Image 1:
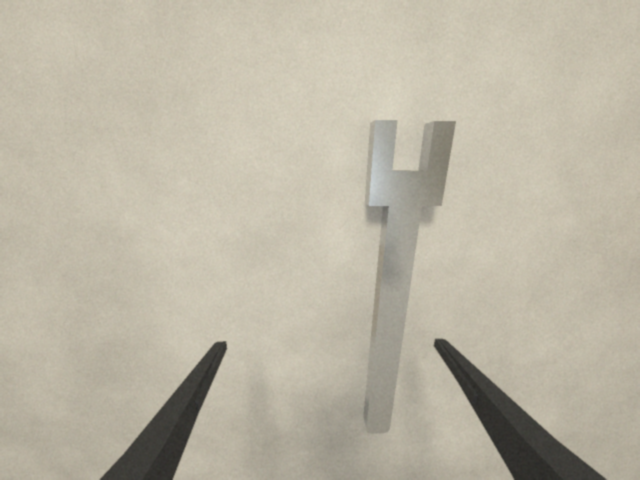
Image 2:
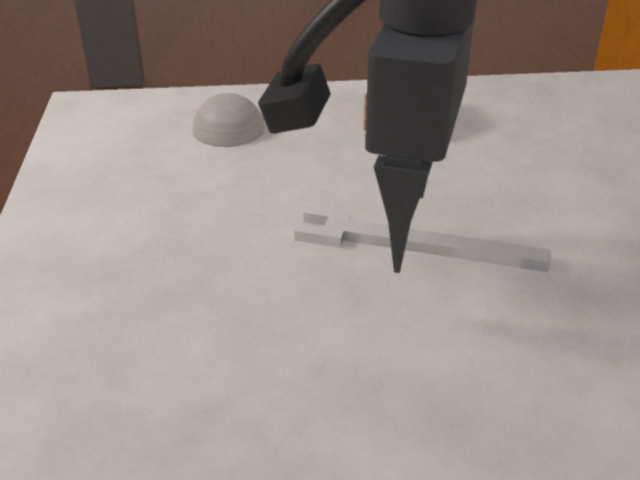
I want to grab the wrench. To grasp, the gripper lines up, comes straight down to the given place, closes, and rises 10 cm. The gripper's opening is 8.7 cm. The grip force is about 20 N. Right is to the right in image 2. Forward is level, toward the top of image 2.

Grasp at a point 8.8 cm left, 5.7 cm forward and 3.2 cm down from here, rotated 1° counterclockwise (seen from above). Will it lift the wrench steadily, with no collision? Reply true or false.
false
